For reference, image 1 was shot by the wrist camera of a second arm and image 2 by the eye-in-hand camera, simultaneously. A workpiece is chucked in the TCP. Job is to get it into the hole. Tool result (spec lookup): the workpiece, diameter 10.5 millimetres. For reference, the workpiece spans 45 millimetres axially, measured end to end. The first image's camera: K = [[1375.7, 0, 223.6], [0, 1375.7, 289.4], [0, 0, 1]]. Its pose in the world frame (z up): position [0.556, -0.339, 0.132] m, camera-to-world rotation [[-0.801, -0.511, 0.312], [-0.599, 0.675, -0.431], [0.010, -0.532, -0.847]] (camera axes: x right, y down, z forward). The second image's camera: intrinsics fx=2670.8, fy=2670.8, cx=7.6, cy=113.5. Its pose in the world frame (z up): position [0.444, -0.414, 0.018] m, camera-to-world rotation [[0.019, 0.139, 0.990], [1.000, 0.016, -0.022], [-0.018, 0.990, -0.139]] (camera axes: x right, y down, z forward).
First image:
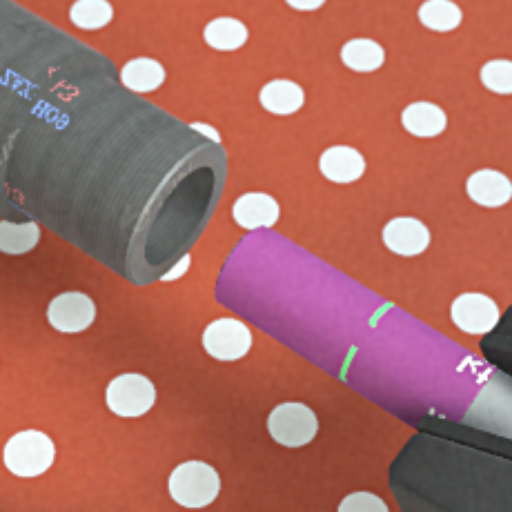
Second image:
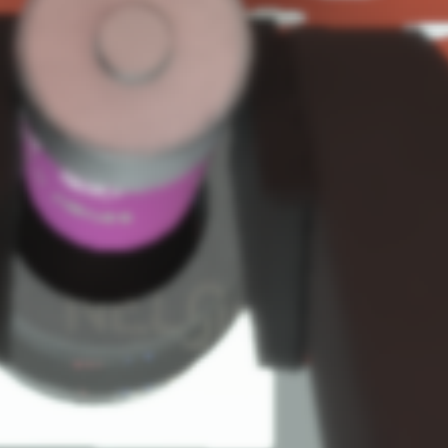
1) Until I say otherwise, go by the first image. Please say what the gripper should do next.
Move the workpiece 1.1 mm toward the viewer. Then slide it straight in.
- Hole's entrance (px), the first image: (180, 216)
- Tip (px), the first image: (239, 262)
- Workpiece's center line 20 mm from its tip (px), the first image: (383, 353)
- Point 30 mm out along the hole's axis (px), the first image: (394, 350)
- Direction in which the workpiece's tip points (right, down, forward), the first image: [-0.80, -0.51, 0.31]
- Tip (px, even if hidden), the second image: (112, 163)
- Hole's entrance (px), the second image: (105, 201)
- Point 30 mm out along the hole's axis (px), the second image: (115, 140)
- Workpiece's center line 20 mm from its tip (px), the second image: (120, 118)
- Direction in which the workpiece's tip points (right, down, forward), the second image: [0.02, 0.14, 0.99]
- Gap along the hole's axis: 8.9 mm
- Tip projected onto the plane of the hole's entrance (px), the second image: (109, 180)
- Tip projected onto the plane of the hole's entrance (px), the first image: (179, 224)
